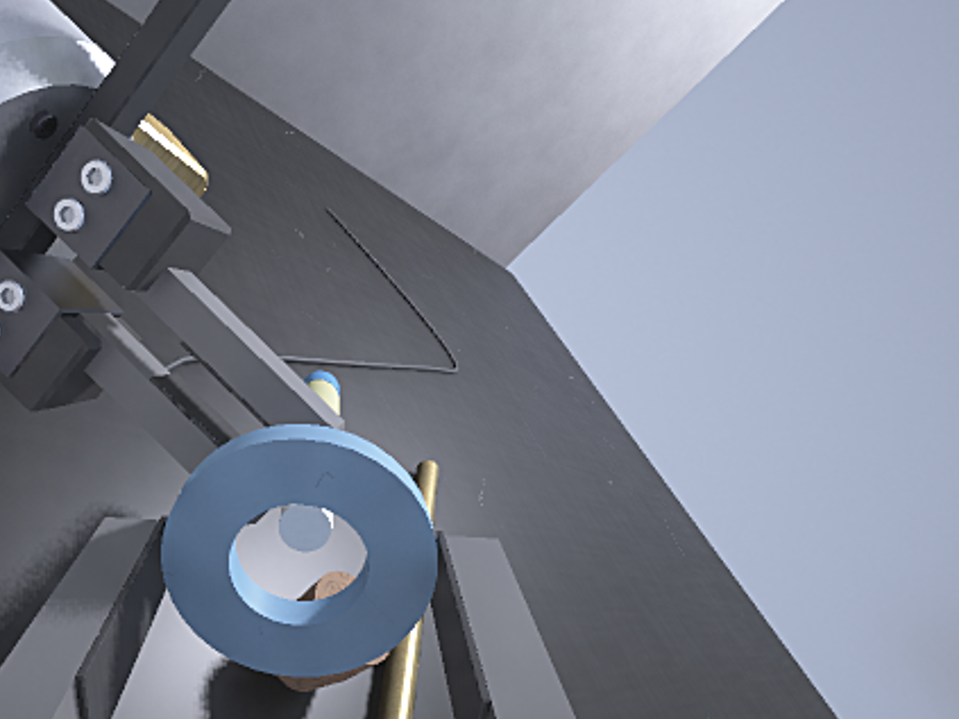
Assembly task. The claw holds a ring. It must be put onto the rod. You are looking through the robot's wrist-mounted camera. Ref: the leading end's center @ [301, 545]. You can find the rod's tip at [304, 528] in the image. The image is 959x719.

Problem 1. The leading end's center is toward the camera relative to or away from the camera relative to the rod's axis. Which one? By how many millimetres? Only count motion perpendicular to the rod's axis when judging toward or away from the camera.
toward, 2 mm

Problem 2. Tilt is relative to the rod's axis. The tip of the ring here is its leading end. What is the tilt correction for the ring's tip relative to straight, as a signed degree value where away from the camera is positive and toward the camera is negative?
+3°

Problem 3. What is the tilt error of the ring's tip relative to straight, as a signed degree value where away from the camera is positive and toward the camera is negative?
-3°

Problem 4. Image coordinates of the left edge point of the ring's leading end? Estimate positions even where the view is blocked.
[171, 531]

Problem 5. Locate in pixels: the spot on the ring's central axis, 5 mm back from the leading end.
[299, 564]

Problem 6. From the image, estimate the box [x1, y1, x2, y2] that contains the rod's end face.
[278, 503, 331, 551]

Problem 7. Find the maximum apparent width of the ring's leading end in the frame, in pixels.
261 px

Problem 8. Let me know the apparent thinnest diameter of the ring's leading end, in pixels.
226 px

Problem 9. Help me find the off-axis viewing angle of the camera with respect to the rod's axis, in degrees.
27°

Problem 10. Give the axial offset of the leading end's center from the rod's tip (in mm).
10 mm

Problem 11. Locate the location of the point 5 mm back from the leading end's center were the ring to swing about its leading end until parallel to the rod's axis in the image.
[299, 562]

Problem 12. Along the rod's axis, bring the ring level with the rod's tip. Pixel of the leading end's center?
[304, 515]
